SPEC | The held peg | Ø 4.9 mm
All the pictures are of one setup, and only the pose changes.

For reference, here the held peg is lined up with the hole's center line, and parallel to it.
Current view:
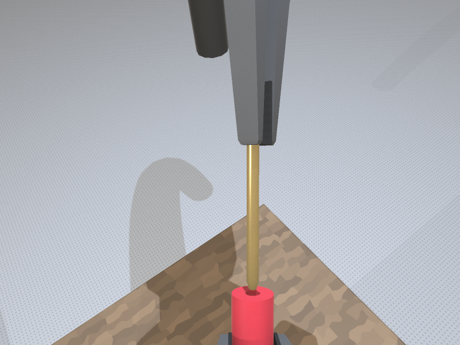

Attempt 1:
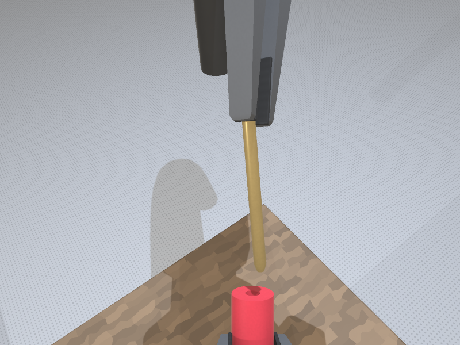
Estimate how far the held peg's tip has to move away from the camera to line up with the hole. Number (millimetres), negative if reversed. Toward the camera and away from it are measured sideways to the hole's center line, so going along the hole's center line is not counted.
1.9

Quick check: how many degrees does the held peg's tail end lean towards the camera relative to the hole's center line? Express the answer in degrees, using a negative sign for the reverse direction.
7.1
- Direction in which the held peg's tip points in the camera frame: [0.09, 0.99, 0.15]

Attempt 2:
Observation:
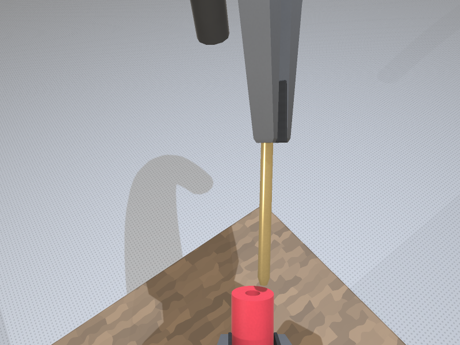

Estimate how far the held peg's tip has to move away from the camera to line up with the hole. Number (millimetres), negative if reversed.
-1.3

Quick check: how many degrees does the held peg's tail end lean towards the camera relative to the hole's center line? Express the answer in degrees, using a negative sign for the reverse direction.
-4.0
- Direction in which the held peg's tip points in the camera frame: [-0.03, 1.00, -0.04]

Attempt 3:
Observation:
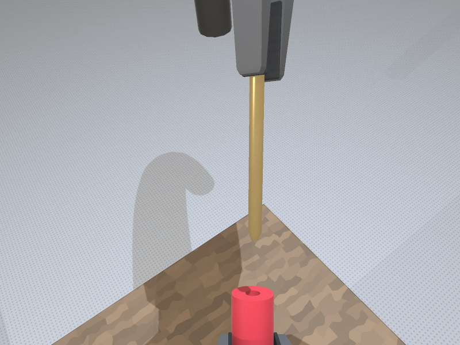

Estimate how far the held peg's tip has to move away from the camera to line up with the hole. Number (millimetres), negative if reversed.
10.3

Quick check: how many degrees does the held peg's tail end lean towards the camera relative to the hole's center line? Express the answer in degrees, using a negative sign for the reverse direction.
10.9
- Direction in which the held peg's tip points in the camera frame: [0.00, 0.98, 0.22]
